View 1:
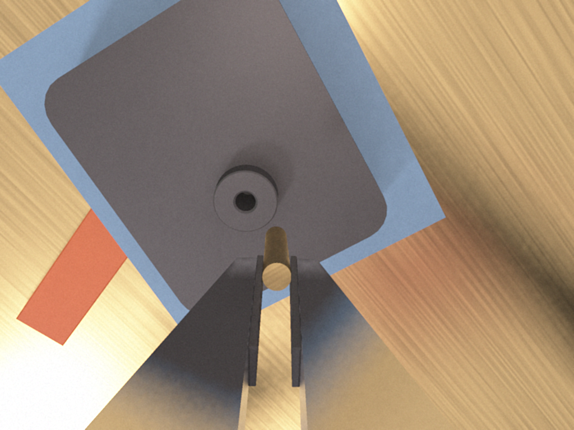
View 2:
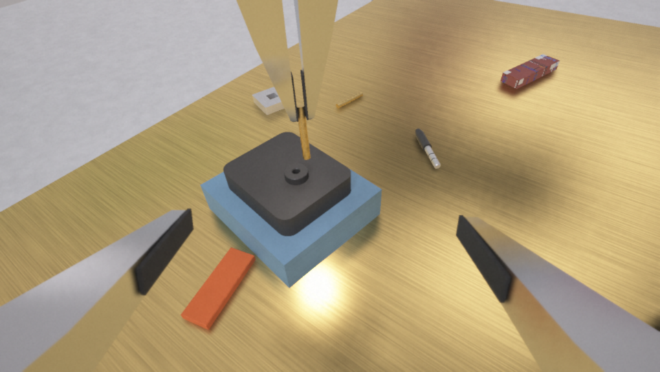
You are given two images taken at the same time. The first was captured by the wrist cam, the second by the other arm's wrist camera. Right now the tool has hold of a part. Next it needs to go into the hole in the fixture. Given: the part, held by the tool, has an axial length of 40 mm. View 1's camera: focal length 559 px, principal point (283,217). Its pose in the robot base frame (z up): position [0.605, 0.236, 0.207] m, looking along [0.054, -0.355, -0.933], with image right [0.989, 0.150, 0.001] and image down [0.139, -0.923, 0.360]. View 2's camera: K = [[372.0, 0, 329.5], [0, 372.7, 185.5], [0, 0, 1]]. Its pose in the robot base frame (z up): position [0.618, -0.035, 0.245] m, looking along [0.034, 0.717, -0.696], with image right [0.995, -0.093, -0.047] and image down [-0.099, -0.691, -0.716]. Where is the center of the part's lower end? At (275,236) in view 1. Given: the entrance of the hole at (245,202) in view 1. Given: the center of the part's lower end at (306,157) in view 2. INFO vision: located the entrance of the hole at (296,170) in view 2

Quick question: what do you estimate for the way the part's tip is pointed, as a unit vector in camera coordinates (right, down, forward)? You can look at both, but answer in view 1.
[-0.02, -0.16, 0.99]
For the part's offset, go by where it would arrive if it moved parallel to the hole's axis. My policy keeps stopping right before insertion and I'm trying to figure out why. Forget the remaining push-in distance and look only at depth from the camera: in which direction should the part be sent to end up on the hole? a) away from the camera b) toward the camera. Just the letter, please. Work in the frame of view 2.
a
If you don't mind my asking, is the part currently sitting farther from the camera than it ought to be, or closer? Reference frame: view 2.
closer
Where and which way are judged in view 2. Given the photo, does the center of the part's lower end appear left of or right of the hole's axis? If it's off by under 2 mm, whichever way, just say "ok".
right
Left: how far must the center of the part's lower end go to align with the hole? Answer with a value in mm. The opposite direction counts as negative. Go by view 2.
9.4
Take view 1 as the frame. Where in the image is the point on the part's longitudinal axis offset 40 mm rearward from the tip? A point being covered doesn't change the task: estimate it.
(276,276)
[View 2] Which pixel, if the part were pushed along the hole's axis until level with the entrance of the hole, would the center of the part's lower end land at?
(308,172)
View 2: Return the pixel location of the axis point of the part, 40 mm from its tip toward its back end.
(300,106)
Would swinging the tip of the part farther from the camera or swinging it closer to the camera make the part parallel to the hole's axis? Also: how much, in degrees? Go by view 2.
farther, 12 degrees
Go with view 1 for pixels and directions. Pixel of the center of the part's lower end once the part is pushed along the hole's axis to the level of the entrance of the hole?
(276,217)
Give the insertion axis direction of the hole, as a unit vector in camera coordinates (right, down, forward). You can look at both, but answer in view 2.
[0.05, 0.72, 0.70]
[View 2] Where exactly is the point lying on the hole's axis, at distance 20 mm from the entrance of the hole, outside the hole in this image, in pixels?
(293,150)
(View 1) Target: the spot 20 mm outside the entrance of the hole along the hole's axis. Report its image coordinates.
(240,228)
